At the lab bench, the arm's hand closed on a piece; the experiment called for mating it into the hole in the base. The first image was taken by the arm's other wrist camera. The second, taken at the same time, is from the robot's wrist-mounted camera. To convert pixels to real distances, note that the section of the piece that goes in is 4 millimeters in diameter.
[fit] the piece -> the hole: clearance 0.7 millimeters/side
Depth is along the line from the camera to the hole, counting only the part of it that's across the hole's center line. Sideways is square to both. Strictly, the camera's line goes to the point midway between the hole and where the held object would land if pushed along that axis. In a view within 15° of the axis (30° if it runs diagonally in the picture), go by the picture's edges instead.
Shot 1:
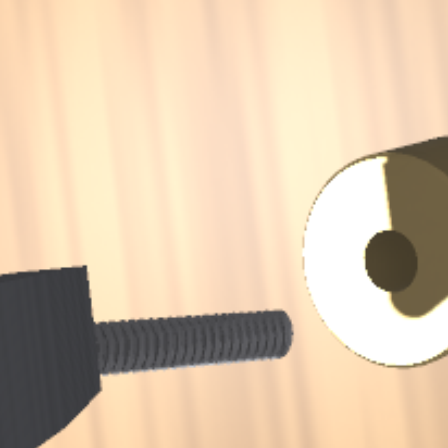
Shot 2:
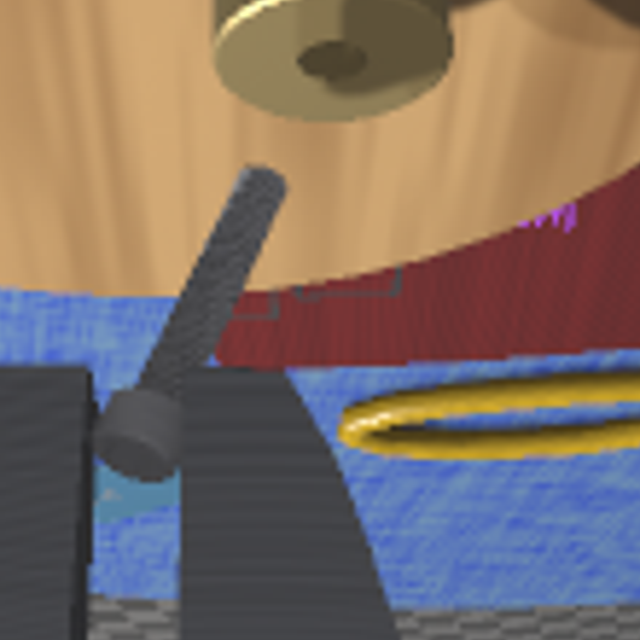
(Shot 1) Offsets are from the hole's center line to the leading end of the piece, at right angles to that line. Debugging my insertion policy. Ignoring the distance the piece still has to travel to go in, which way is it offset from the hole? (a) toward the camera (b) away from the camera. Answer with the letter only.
b
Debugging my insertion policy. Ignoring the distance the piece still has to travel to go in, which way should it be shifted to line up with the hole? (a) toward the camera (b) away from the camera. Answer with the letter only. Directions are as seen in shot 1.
a
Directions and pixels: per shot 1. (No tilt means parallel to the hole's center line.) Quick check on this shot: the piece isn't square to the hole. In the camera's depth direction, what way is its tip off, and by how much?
Toward the camera, 15.8°
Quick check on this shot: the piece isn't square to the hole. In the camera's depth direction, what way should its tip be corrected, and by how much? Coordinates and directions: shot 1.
Away from the camera, 15.8°
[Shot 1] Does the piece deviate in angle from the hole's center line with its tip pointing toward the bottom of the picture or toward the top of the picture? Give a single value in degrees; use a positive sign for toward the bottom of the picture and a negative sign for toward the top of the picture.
15.0
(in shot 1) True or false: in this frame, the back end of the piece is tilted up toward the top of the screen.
True
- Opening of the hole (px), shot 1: (390, 261)
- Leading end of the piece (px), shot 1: (280, 334)
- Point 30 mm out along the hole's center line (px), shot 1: (138, 356)
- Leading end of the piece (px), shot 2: (263, 181)
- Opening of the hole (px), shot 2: (333, 60)
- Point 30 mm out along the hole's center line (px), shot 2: (344, 414)
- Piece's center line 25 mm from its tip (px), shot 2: (142, 434)
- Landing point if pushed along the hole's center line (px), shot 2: (263, 87)
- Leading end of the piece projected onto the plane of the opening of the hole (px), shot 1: (344, 307)
